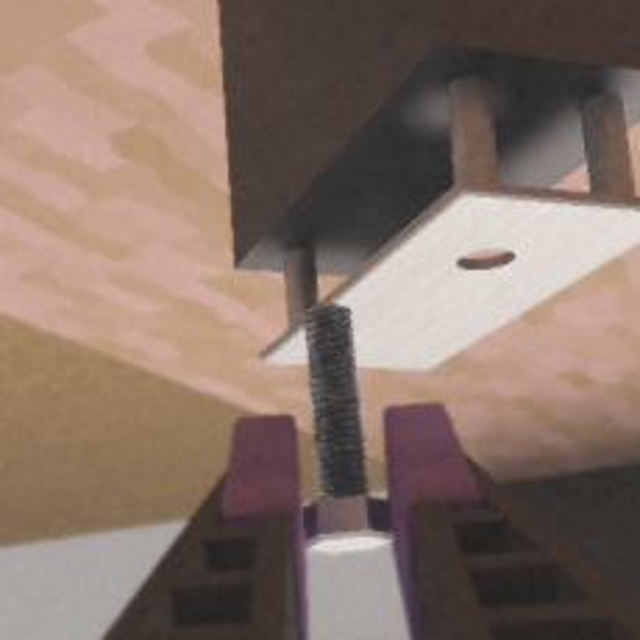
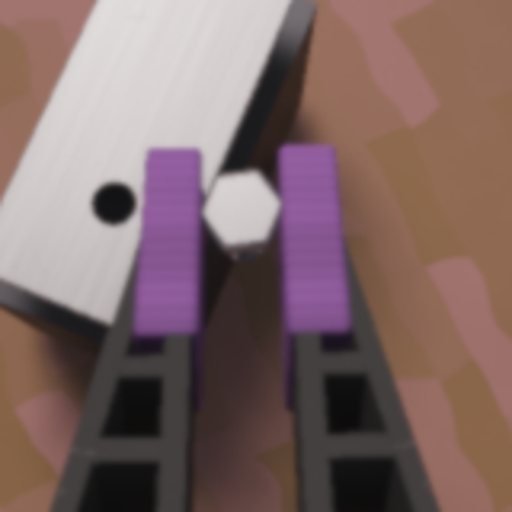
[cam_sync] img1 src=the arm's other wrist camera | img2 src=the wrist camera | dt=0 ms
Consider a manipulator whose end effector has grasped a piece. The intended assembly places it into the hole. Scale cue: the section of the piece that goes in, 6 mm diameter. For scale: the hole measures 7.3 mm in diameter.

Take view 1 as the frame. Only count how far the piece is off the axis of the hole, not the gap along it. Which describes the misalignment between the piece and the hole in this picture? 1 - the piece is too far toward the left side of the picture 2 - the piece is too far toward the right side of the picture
1

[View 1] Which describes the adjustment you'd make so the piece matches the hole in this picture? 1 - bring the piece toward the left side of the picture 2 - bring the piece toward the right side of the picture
2

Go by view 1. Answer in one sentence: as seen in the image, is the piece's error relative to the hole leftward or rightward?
Its error is leftward.

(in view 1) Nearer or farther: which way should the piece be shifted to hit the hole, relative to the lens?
Farther

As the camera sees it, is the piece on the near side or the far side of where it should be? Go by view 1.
the near side

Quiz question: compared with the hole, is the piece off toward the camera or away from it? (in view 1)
Toward it

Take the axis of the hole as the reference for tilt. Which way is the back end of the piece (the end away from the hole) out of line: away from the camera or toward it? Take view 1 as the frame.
Toward it
